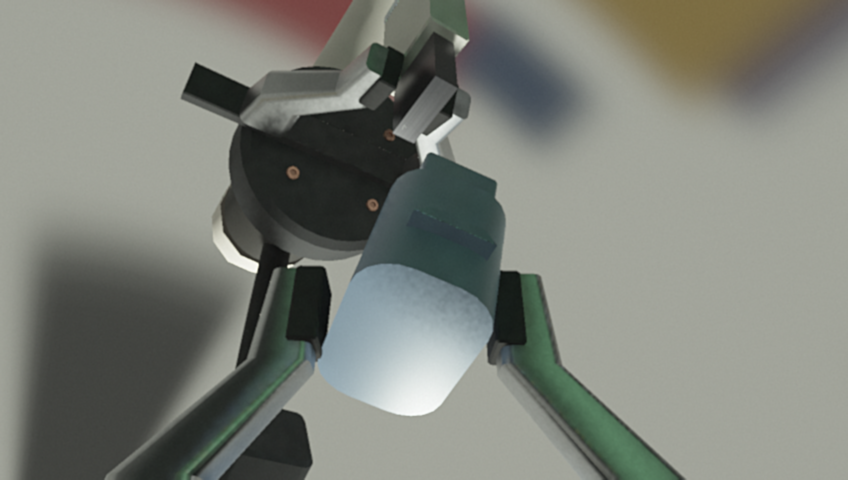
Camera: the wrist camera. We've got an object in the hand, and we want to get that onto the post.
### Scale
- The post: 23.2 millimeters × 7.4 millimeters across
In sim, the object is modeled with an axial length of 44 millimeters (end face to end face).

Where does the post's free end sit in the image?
[424, 111]

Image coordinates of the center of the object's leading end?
[437, 217]

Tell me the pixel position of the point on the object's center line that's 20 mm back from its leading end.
[422, 268]

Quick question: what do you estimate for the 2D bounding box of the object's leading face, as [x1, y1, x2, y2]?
[383, 149, 499, 274]

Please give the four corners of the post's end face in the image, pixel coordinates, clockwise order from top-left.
[435, 76], [458, 88], [413, 143], [392, 133]

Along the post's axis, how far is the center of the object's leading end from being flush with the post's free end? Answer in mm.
34.9 mm

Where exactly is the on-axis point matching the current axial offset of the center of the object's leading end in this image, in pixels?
[425, 199]

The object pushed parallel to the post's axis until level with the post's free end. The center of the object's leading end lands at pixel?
[434, 129]

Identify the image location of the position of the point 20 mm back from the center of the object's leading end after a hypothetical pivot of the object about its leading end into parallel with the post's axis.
[439, 281]

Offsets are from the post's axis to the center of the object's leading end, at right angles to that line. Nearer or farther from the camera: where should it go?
nearer

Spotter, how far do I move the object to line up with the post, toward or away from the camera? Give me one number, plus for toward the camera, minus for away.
+6.6 mm

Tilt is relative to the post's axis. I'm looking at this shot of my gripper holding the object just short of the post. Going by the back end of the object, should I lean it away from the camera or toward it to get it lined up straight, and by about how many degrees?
Away from the camera, 12°

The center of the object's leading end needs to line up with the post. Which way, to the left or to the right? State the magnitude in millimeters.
2.7 mm left

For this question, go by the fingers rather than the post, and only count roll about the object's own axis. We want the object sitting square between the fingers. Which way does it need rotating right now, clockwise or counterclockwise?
It needs rotating counterclockwise, by 19°.

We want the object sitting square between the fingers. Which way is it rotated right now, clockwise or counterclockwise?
Right now it's rotated clockwise, by 19°.

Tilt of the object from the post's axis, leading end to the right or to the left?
right

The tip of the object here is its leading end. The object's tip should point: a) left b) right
a

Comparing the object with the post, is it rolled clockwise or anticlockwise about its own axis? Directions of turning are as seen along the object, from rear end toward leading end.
anticlockwise

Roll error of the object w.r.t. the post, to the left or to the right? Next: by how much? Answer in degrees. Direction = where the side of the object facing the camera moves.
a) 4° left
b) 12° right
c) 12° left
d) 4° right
c

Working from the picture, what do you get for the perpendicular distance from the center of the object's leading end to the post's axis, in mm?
7.2
